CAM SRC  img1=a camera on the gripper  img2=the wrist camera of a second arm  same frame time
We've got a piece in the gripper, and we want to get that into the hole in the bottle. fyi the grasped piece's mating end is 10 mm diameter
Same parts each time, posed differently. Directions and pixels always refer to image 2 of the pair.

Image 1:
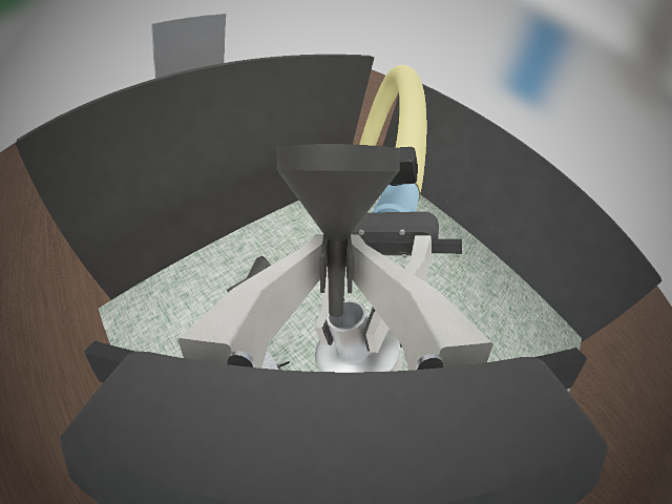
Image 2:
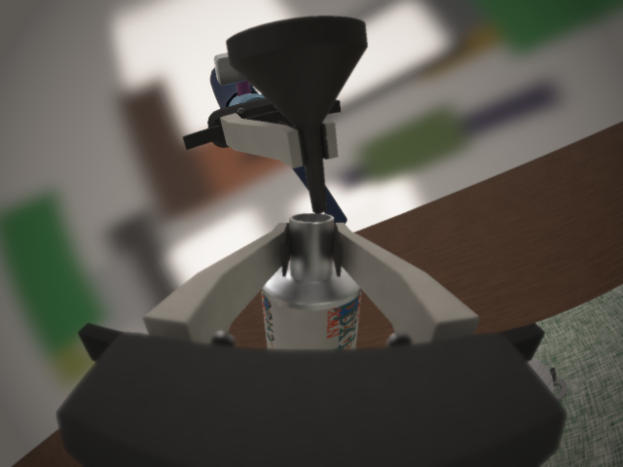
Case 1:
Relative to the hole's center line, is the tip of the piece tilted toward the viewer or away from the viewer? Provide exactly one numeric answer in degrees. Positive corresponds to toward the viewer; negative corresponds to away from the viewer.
-19

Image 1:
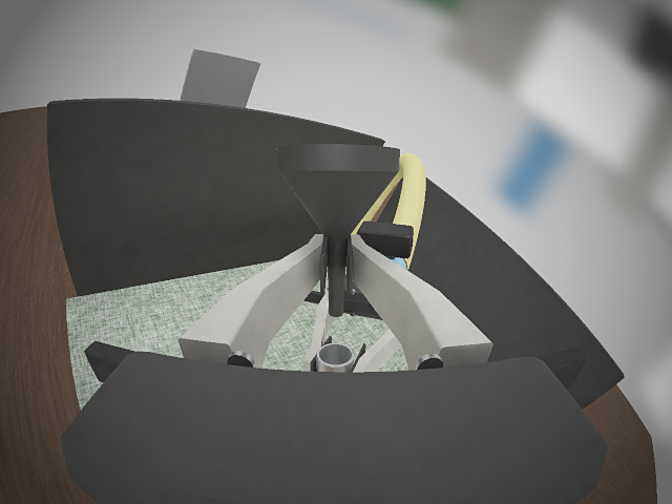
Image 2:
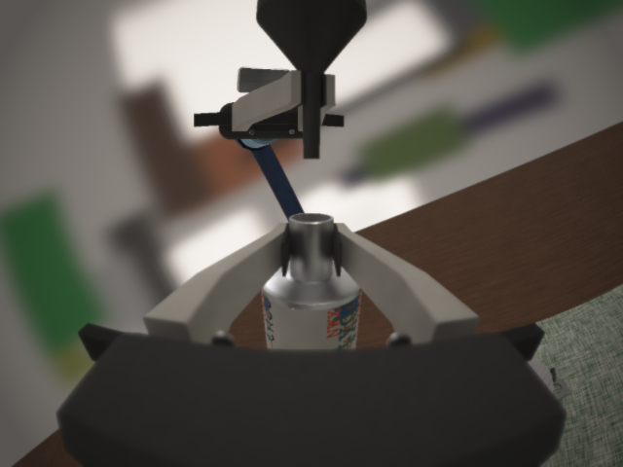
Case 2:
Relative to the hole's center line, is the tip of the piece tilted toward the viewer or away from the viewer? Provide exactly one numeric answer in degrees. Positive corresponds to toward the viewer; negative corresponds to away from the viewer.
0

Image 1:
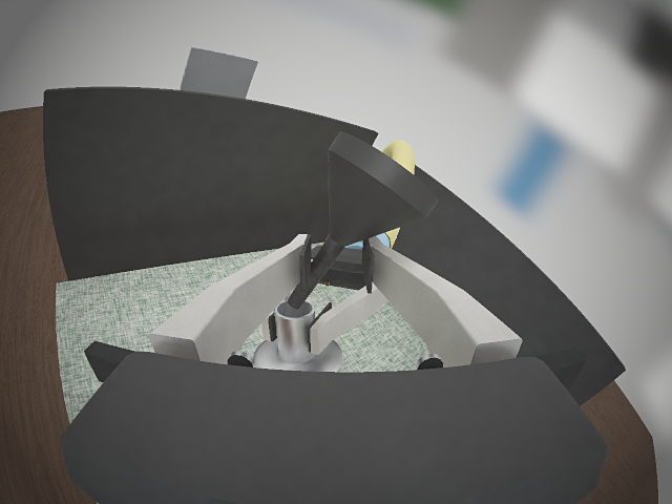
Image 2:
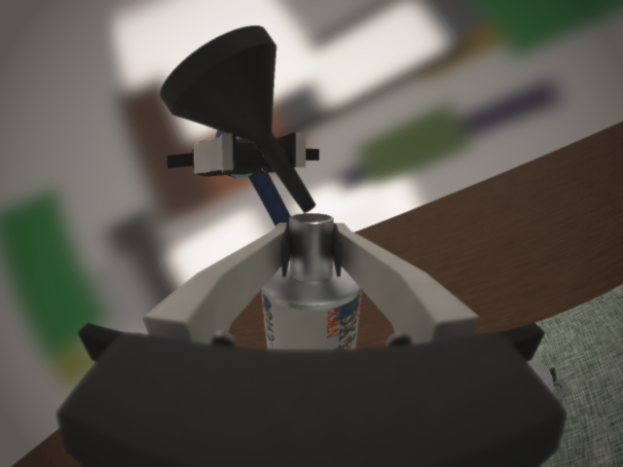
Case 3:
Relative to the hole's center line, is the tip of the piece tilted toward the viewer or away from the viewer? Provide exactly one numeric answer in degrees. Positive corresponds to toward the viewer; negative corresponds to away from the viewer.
-14
